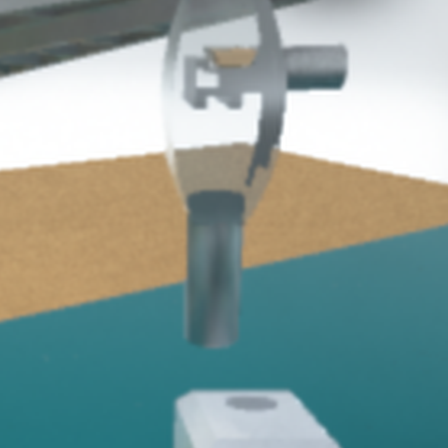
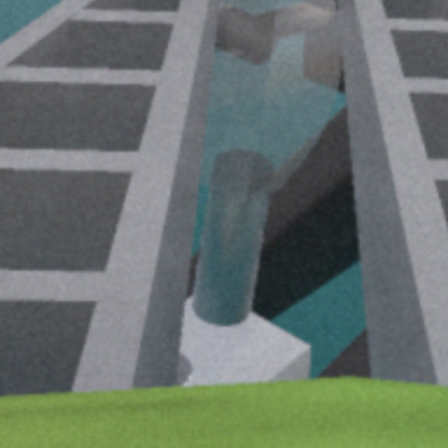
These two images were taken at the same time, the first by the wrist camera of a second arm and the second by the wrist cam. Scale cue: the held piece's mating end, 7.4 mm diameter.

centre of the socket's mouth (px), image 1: (250, 402)
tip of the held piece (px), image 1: (211, 338)
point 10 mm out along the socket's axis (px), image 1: (253, 336)
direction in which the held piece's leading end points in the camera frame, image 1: [0.03, 0.92, 0.39]
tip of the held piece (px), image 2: (220, 309)
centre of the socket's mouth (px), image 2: (161, 368)
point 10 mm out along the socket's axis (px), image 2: (162, 303)
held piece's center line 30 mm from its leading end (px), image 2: (256, 89)
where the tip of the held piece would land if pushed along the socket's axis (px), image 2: (218, 378)
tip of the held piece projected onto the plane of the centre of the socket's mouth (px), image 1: (208, 409)
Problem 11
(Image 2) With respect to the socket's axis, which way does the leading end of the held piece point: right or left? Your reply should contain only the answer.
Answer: left
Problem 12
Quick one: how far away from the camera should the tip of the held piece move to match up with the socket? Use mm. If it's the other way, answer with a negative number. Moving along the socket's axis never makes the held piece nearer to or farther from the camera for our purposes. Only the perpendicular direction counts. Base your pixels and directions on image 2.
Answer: 2.1
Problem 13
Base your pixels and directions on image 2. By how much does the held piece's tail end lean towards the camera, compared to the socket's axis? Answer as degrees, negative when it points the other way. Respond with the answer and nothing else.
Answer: -5
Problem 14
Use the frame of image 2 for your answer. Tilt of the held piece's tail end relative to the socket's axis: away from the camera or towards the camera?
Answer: away
